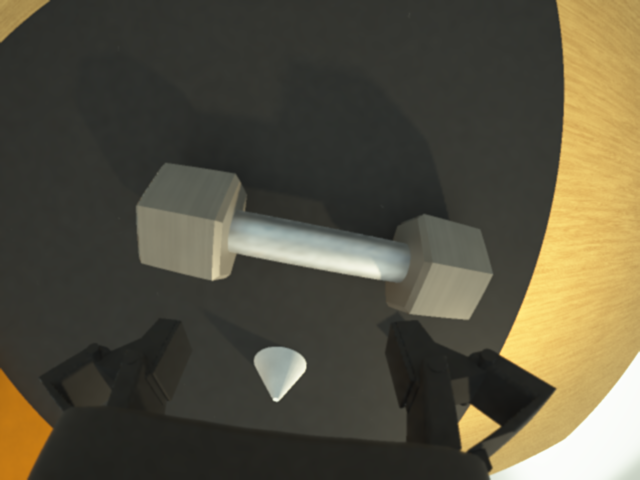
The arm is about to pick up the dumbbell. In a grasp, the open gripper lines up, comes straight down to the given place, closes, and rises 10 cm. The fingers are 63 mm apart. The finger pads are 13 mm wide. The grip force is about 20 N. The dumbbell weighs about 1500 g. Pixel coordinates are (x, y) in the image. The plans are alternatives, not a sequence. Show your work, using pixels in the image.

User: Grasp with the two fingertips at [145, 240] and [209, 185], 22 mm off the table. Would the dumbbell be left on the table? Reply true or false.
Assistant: Way in: a finger hits the dumbbell at [194, 211].
Answer: true

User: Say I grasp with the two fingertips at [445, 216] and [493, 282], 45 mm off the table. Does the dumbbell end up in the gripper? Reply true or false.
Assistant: Way in: clear.
The fingers overlap it by 11 mm from their tips.
They meet a corner or a slope.
That's too steep for friction to hold.
Answer: false
